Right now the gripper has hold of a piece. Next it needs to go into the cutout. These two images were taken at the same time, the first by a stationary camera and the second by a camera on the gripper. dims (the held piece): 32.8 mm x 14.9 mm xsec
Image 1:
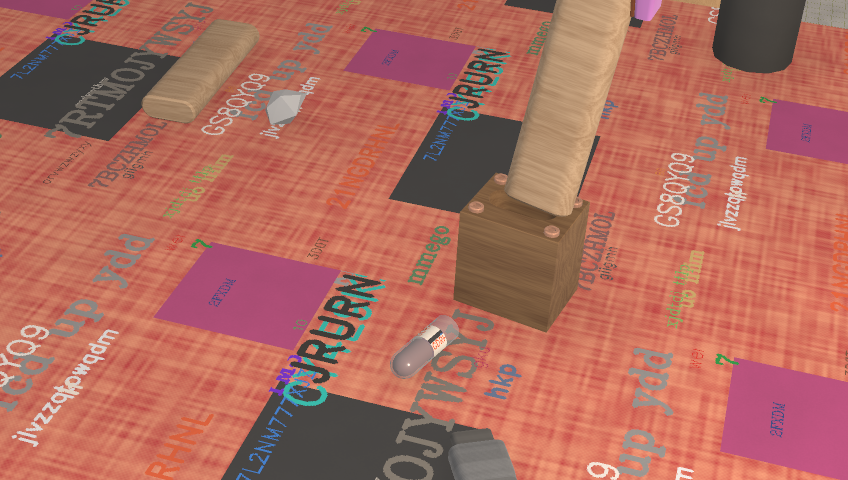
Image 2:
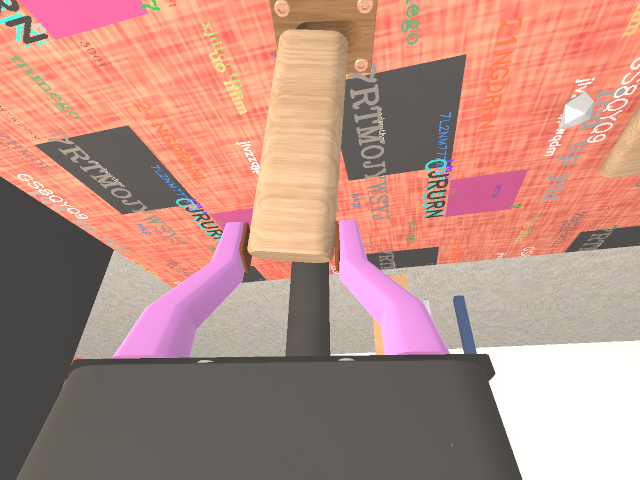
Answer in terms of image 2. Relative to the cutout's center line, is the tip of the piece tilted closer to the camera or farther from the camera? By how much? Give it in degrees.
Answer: 13 degrees closer
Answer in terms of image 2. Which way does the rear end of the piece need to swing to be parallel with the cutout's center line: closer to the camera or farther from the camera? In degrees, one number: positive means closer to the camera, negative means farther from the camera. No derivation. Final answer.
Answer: 13
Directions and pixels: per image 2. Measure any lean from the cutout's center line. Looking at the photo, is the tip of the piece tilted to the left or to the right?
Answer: To the right.
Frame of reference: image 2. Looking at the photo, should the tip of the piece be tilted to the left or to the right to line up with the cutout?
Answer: To the left.
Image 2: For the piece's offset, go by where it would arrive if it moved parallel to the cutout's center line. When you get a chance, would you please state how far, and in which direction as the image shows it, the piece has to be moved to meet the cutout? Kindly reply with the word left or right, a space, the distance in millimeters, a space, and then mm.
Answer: right 6.6 mm
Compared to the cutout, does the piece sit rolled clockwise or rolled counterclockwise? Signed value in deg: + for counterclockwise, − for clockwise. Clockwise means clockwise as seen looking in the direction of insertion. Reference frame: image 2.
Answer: -2
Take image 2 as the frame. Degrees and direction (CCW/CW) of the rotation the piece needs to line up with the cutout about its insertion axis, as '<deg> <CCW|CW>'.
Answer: 2 CCW
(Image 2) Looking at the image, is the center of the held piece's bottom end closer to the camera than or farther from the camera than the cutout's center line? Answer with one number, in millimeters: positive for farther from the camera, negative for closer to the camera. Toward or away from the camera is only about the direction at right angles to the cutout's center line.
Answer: 0.0
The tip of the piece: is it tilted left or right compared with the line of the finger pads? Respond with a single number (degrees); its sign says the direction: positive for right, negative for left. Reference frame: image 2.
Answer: 5
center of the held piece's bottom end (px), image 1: (537, 202)
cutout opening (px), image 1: (523, 204)
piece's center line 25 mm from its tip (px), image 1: (551, 152)
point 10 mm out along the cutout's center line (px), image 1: (525, 186)
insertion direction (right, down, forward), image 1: [-0.05, 0.82, 0.58]
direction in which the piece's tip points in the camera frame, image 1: [-0.22, 0.88, 0.42]
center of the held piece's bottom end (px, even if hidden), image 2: (313, 42)
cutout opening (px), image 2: (327, 38)
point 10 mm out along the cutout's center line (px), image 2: (327, 50)
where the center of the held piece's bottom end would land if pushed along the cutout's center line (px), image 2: (313, 38)
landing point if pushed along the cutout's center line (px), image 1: (536, 209)
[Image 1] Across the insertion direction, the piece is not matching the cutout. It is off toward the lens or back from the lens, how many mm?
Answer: Toward the lens, 2.6 mm.
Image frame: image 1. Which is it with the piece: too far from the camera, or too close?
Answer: Too close to the camera, 2.6 mm.
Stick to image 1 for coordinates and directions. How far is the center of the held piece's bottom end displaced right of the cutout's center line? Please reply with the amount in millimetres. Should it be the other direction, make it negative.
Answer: 6.1
